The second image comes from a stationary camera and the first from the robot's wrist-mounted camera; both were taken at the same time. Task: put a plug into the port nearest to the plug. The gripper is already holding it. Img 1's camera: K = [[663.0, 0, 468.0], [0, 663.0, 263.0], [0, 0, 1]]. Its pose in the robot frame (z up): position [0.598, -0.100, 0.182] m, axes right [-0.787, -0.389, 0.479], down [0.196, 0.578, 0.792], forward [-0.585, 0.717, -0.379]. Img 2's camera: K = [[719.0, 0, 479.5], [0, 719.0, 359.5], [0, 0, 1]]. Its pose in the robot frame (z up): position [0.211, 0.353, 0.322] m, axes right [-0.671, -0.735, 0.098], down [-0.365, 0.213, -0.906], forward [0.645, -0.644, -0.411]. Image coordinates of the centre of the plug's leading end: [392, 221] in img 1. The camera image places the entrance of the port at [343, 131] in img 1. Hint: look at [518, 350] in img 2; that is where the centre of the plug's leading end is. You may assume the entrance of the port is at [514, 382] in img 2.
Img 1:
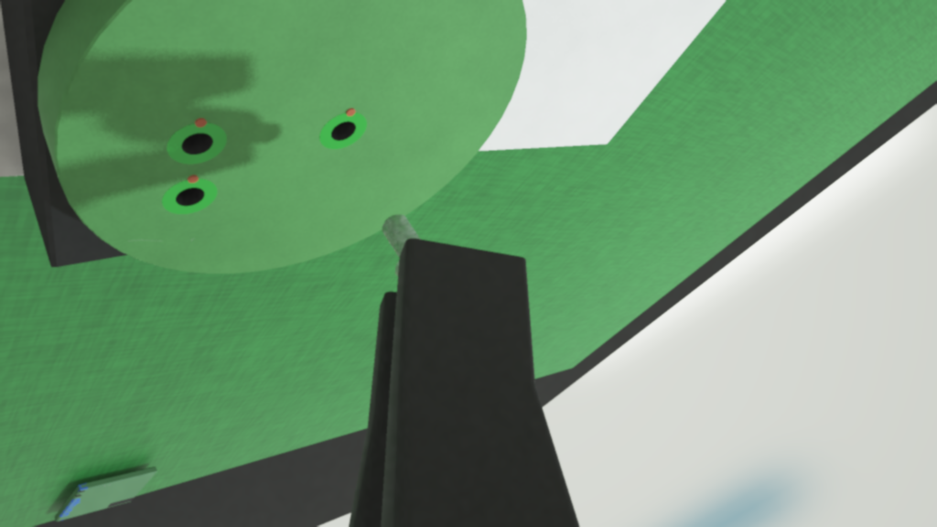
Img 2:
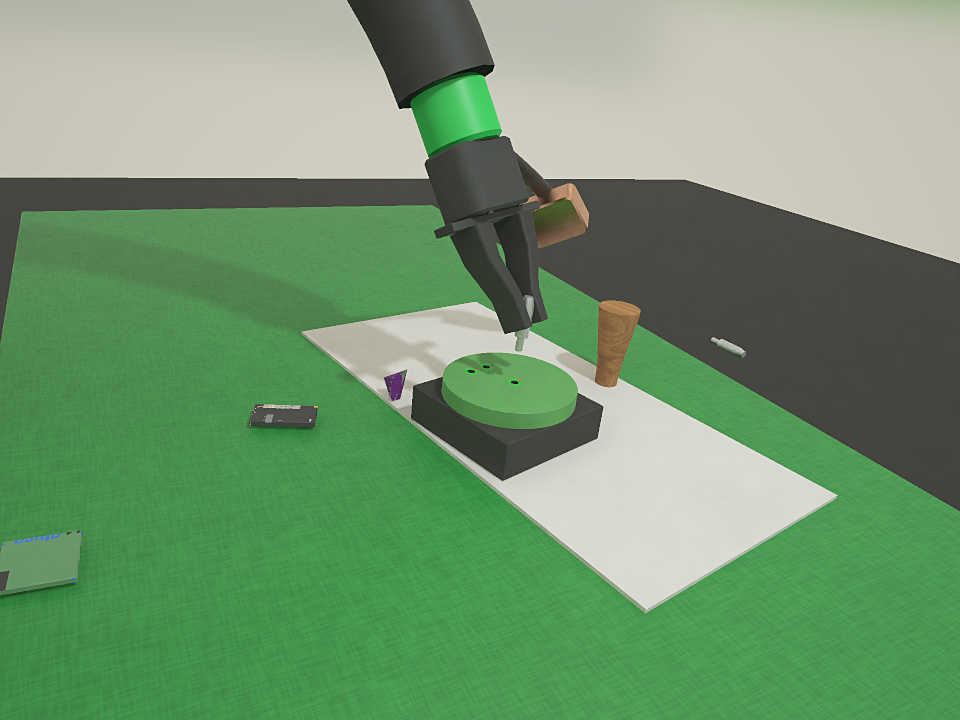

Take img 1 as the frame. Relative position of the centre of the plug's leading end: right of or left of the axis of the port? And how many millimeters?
left, 0.5 mm
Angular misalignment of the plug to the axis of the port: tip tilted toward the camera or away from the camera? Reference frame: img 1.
away
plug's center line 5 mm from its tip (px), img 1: [403, 239]
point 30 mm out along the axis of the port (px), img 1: [404, 238]
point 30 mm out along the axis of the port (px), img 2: [519, 345]
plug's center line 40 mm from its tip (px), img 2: [528, 297]
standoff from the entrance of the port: 25.4 mm
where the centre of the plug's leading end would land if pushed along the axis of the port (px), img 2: [514, 382]
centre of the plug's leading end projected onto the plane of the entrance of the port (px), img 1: [341, 131]
